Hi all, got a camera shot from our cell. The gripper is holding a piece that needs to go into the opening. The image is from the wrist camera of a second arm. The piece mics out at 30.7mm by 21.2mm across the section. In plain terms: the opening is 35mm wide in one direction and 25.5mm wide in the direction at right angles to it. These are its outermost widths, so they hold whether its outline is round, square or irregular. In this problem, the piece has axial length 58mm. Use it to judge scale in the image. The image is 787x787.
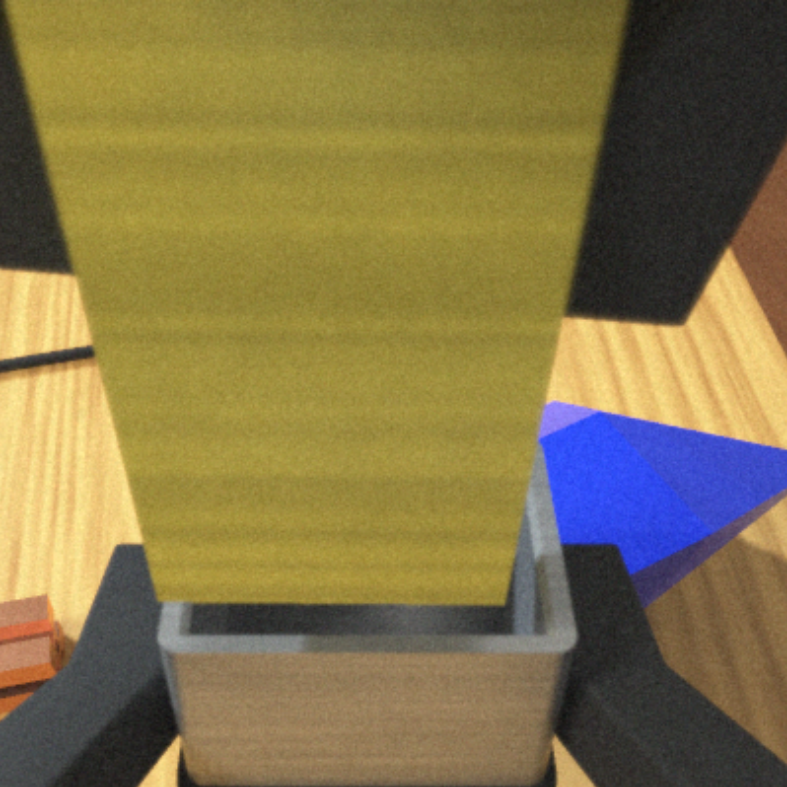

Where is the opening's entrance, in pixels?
[367, 533]
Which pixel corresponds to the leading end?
[334, 509]
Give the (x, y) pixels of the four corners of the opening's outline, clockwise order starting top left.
[213, 450], [519, 450], [547, 629], [186, 629]
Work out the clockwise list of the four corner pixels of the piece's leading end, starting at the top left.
[185, 425], [487, 428], [504, 604], [158, 601]
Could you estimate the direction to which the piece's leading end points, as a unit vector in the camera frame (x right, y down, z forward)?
[-0.01, 0.64, 0.76]
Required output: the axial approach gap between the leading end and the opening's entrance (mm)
9.8 mm
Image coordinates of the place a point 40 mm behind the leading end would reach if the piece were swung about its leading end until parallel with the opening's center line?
[323, 103]
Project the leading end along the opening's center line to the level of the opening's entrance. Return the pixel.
[335, 576]
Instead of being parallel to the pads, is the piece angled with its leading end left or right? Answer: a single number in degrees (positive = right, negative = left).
0
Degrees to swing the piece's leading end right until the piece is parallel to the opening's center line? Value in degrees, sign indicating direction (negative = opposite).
0
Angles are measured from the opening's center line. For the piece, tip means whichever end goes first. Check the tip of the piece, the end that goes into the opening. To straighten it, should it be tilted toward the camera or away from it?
Toward the camera
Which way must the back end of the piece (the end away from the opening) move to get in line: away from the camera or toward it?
Away from the camera
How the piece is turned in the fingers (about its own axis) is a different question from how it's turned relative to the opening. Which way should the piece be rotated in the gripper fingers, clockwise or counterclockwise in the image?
Clockwise
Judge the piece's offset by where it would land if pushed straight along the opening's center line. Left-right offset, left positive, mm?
3.3 mm
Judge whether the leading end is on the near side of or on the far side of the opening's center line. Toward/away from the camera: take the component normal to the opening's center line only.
Near side
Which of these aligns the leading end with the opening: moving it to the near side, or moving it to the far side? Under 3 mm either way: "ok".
Far side
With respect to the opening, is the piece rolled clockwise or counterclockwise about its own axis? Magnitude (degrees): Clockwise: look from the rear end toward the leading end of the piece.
0°
